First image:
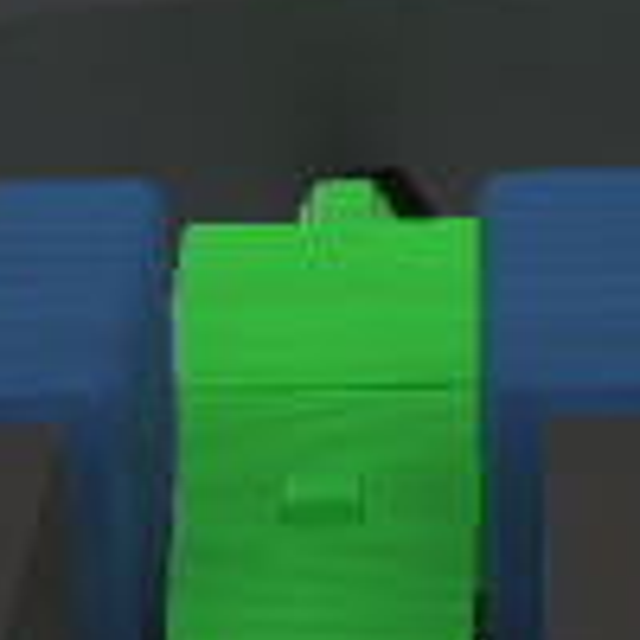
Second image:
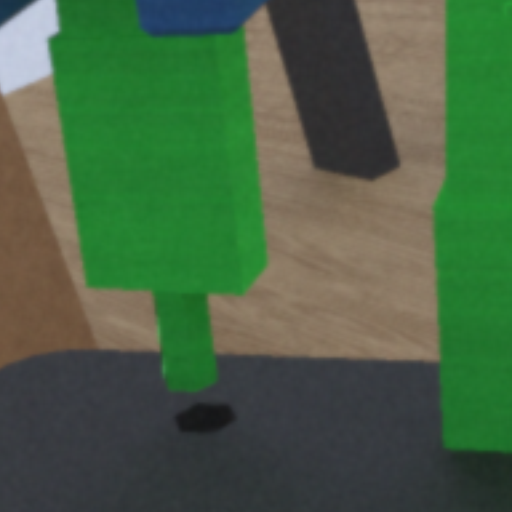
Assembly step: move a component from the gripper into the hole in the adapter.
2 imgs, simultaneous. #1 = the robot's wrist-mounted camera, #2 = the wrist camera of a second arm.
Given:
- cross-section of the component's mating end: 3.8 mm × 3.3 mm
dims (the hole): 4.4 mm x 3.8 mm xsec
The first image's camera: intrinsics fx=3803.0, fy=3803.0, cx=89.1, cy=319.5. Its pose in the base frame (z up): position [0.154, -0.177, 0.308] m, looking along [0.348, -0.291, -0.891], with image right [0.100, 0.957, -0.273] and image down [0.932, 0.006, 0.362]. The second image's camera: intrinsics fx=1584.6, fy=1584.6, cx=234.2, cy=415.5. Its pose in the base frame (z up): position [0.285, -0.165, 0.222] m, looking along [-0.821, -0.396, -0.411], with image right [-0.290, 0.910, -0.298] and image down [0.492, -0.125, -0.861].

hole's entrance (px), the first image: (374, 218)
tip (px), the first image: (346, 222)
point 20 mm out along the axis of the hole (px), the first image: (374, 426)
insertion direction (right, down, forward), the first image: [0.07, -0.36, 0.93]
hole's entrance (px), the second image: (205, 417)
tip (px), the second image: (190, 380)
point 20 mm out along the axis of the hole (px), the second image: (167, 125)
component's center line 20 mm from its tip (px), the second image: (152, 80)
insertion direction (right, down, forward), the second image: [0.10, 0.87, 0.48]
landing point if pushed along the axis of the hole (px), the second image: (195, 411)
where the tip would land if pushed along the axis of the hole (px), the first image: (346, 201)
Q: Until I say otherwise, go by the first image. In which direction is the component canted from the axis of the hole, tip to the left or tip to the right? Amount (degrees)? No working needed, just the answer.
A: right, 0.5°
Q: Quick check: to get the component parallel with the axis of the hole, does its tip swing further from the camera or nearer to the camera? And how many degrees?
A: nearer, 1.5°
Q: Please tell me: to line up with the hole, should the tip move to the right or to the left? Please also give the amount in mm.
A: right, 1.0 mm
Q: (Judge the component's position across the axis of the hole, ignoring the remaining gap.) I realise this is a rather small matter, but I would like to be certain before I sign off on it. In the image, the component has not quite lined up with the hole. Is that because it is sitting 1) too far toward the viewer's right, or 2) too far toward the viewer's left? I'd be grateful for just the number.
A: 2
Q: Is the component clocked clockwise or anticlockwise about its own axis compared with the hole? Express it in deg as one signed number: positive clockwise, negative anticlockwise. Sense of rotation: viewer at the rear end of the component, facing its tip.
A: +3.8
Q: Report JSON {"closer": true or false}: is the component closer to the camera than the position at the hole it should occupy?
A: {"closer": true}
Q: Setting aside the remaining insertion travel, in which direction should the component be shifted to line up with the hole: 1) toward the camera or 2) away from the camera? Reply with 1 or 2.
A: 2
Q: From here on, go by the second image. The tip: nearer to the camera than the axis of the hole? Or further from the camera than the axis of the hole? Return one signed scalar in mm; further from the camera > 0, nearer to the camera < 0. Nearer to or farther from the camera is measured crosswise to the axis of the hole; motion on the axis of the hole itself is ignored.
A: +1.0
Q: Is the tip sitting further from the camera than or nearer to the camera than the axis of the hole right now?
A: further
